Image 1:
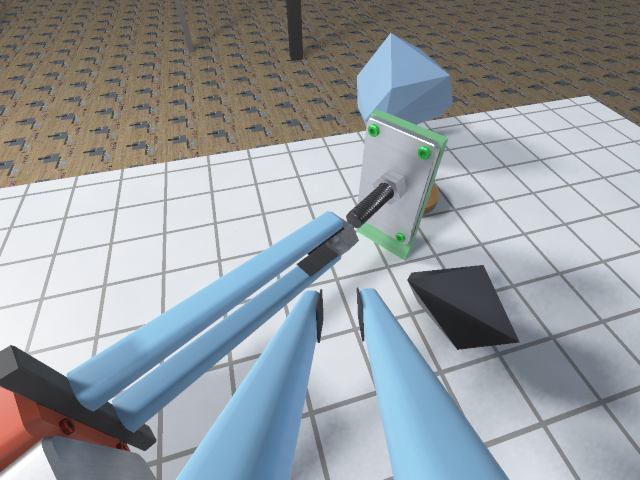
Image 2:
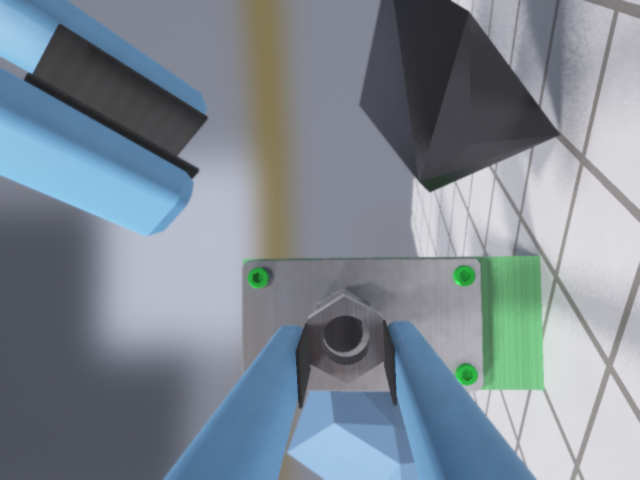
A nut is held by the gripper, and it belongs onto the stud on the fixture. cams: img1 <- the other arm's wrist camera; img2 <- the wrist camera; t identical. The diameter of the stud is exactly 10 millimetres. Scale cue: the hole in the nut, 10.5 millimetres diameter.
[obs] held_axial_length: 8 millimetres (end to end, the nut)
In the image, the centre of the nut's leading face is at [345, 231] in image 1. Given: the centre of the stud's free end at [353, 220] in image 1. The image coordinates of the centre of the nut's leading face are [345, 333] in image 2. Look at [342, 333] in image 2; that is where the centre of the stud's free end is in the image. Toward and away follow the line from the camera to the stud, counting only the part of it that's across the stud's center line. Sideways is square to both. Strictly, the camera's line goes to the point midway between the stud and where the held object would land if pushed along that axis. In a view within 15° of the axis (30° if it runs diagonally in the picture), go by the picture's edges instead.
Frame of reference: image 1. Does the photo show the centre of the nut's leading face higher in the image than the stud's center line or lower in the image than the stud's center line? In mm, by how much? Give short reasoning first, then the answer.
Leading end at [345, 231], stud at [353, 220]
Gap along the axis ≈ 7.8 mm
Pushed straight on, it lands at [354, 222]
Its miss has a component of 2.1 px toward the bottom of the picture
Scale that way ≈ 1.94 px/mm
Offset = 2.1 / 1.94 = 1.1 mm
So: Lower, 1.1 mm
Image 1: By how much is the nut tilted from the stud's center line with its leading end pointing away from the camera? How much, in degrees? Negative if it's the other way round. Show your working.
If it were straight, the nut would be seen about 57° from end-on
It's seen about 58° from end-on
Its rear end leans 58 - 57 = 1° further from the camera, so its leading end points nearer to the camera
So: -1
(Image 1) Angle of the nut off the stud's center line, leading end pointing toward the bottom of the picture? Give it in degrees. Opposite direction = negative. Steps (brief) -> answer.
Leading end at [345, 231]
10 mm back along its center line: [331, 242]
If it were straight, that would be at [332, 242]
The difference has a component of 0.5 px toward the top of the picture
At about 2.05 px/mm, that's 0.5 / 2.05 = 0.2 mm
Its rear end leans asin(0.2 / 10) = 1° that way, so its leading end points toward the bottom of the picture
So: +1
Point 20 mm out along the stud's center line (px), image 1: [328, 243]
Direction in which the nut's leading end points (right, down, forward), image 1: [0.67, -0.56, 0.48]
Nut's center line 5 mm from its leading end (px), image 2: [345, 337]
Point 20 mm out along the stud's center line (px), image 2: [341, 345]
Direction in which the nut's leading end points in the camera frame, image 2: [0.05, 0.01, 1.00]
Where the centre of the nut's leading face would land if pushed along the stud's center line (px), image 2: [345, 329]
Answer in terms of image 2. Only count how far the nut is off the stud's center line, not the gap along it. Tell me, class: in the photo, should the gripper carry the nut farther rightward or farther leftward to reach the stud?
It should carry it farther leftward.
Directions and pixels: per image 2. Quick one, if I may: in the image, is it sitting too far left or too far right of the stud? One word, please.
right
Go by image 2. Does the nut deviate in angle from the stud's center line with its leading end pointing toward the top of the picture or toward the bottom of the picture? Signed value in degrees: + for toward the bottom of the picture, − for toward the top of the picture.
-2
